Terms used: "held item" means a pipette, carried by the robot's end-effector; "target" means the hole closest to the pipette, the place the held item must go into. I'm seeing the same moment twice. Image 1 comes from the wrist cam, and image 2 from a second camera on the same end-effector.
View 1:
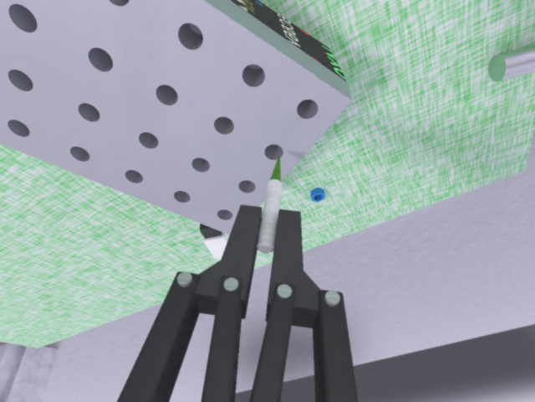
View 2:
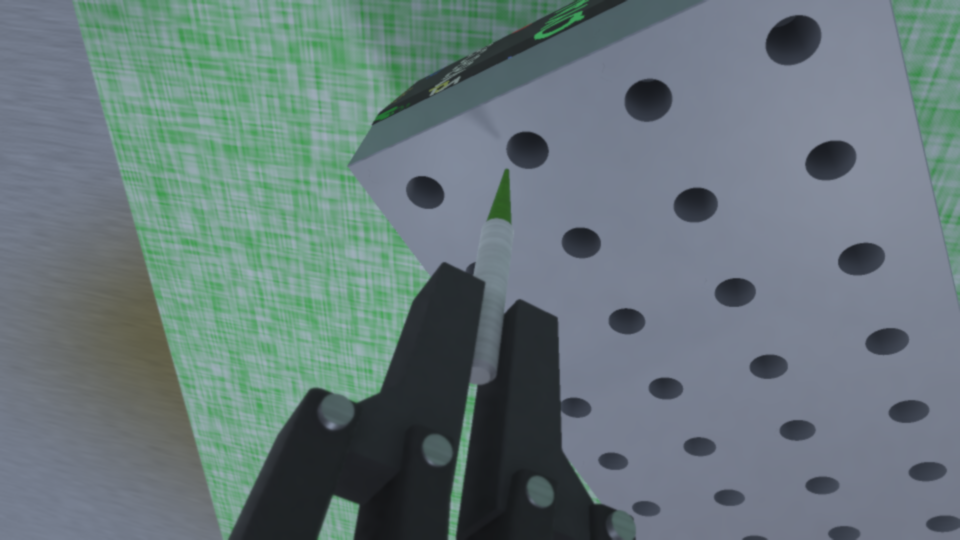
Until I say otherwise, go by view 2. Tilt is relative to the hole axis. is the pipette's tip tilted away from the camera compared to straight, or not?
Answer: no
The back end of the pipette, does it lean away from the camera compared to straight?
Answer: Yes
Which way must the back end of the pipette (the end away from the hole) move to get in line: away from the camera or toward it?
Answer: Toward it
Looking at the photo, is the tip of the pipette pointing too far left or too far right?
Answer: It's pointing too far left.
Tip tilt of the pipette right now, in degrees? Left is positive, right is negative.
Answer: +4°
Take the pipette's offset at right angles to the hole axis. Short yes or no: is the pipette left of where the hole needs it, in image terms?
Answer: Yes
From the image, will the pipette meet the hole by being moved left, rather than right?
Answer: No
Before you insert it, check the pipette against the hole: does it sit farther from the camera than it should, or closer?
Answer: Farther
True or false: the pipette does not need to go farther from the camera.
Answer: True
